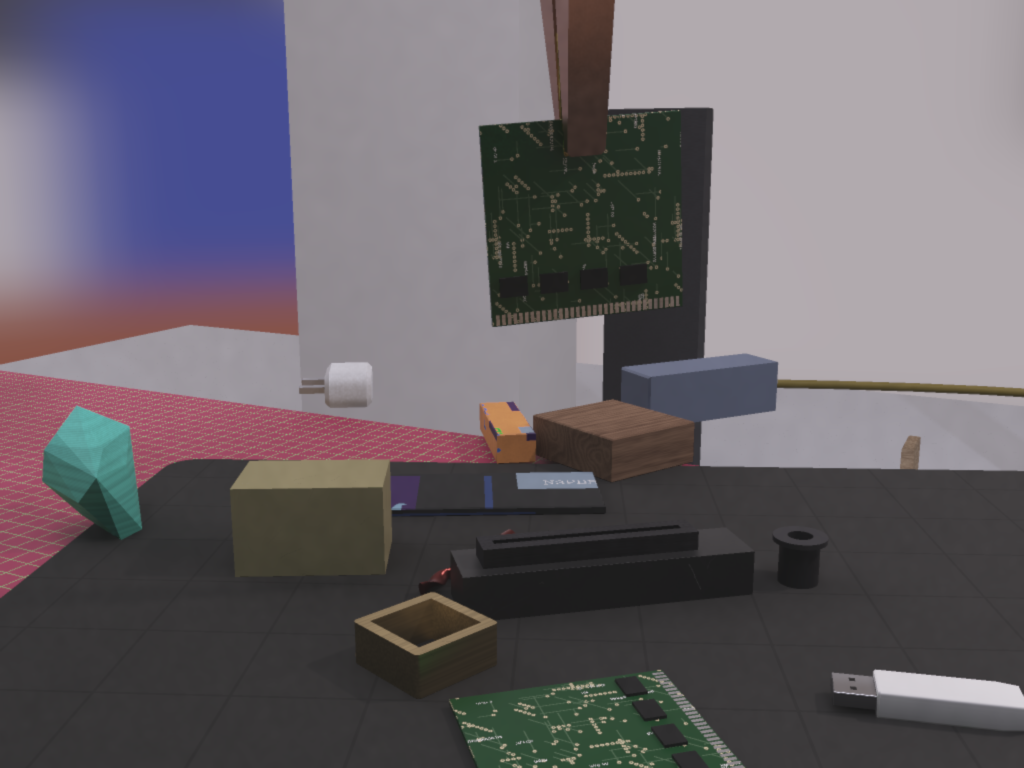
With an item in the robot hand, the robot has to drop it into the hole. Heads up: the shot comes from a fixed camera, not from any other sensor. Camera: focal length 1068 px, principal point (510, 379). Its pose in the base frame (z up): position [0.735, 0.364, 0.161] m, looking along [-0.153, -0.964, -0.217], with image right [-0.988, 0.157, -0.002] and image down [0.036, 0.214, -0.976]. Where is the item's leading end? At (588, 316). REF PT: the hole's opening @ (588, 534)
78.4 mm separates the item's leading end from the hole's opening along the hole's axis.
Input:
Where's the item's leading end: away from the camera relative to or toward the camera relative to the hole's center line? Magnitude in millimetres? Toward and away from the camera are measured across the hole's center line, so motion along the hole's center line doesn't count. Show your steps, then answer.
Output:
Leading end at (588, 316), hole at (588, 534)
Gap along the axis ≈ 78.4 mm
Pushed straight in, it lands at (585, 530)
Its miss has a component of 3.3 px away from the camera
Scale that way ≈ 0.99 px/mm
Offset = 3.3 / 0.99 = 3.3 mm
Final answer: away, 3.3 mm
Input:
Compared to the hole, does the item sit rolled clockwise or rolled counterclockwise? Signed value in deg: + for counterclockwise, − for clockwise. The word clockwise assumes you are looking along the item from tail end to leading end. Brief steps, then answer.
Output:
Across its leading end, its midline runs from (495, 326) to (678, 306)
Matched to the hole, that would run from (496, 327) to (677, 305)
So it's rolled about 1° clockwise
Final answer: -1
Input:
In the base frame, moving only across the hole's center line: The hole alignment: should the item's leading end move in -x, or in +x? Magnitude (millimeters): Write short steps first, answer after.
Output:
Move right ≈ 1.0 mm, along [-0.97, 0.23, 0.00]
Move away from the camera ≈ -3.4 mm, along [-0.23, -0.97, 0.00]
x: 1.0 × -0.97 + -3.4 × -0.23 = -0.2 mm
Final answer: -x, 0.2 mm
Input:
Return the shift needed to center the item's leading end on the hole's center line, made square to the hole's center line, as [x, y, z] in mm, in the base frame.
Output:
[-0.2, 3.5, 0.0]
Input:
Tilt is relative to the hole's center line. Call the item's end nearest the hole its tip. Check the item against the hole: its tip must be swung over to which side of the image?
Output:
Left
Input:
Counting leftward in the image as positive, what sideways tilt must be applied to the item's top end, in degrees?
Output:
-3°
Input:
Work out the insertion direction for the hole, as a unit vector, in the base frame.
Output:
[0.00, 0.00, -1.00]
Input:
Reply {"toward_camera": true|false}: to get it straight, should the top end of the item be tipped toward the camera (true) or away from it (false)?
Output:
{"toward_camera": false}
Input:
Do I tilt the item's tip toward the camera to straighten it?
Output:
Yes.
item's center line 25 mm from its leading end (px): (585, 244)
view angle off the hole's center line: 69°
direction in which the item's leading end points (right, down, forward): [0.06, 0.95, 0.31]
